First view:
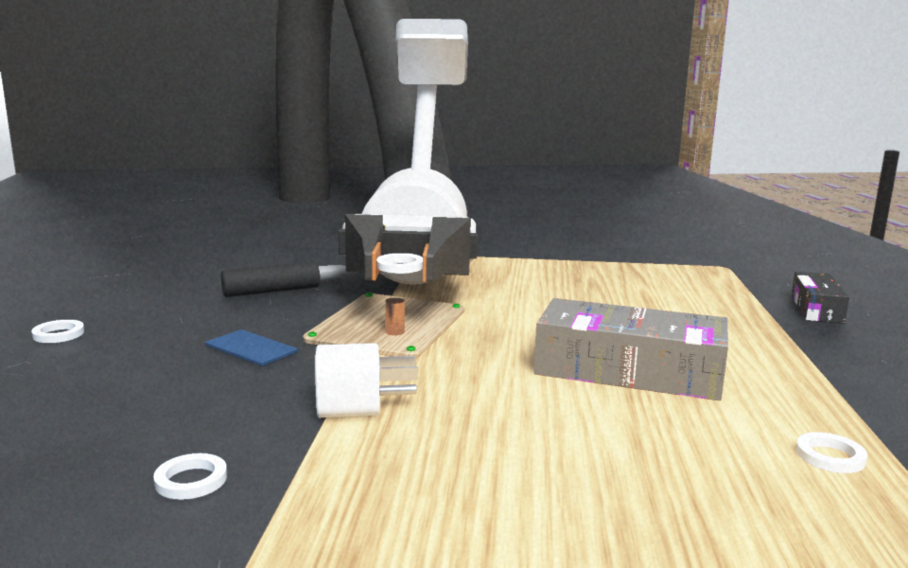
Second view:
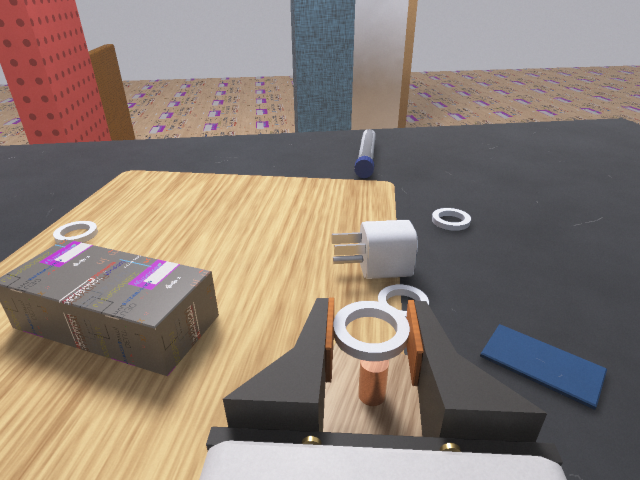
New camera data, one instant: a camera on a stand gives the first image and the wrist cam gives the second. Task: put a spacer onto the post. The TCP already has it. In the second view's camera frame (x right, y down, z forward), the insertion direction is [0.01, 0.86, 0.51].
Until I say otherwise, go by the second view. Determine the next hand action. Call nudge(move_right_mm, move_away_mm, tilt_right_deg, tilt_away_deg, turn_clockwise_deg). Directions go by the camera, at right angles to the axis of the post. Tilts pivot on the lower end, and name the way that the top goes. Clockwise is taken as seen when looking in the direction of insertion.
nudge(2.3, 5.2, 0, 0, 0)
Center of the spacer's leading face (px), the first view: (400,266)
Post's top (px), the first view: (394,300)
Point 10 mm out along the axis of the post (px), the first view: (394,284)
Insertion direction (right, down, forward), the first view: [-0.02, 0.95, 0.30]
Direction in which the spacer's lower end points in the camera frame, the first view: [-0.02, 0.95, 0.30]
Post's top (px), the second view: (374,361)
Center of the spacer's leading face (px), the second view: (370,334)
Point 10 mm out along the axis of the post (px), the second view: (376,342)
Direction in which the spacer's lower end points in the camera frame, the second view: [0.01, 0.86, 0.51]
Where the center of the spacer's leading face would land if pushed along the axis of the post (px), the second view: (367,370)
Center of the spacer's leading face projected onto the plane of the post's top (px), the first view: (400,298)
